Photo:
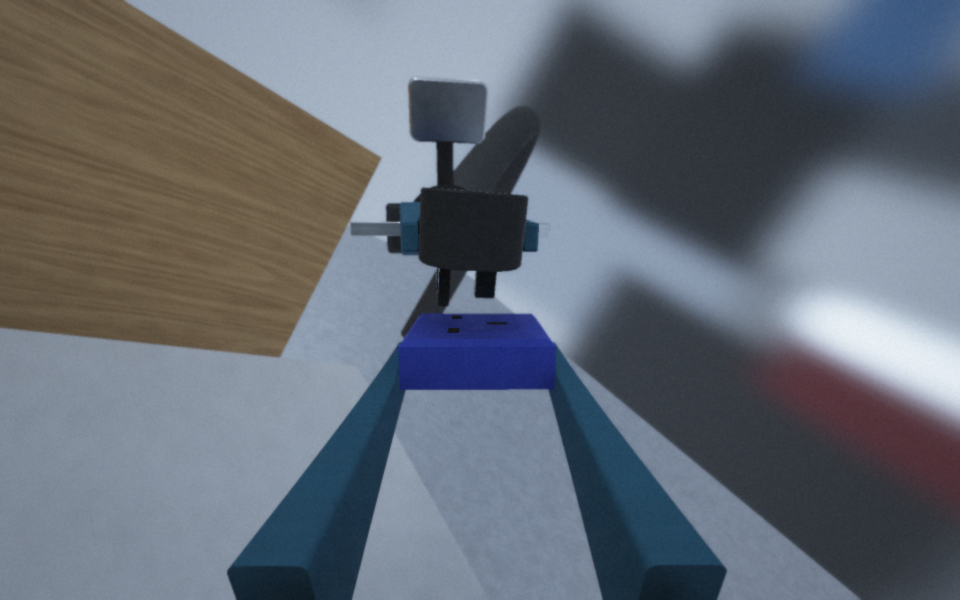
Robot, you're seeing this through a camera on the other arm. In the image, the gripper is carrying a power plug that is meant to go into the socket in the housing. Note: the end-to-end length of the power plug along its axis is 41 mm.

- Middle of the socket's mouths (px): (478, 323)
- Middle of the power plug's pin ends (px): (465, 296)
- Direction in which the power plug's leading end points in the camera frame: [-0.08, 0.96, 0.28]
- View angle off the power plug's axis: 74°
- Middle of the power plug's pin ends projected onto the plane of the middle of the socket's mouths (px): (465, 323)
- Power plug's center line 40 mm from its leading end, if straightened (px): (464, 193)
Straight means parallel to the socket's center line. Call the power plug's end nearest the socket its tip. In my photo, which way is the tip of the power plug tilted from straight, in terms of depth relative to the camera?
Away from the camera
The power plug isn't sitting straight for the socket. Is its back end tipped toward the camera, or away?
Toward
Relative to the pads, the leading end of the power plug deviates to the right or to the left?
Left
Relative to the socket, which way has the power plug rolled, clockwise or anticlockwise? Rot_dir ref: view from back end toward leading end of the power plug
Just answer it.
Anticlockwise
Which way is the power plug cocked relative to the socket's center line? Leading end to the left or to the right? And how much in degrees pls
Left, 4°
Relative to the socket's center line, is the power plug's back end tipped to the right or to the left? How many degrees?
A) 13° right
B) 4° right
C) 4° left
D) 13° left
B
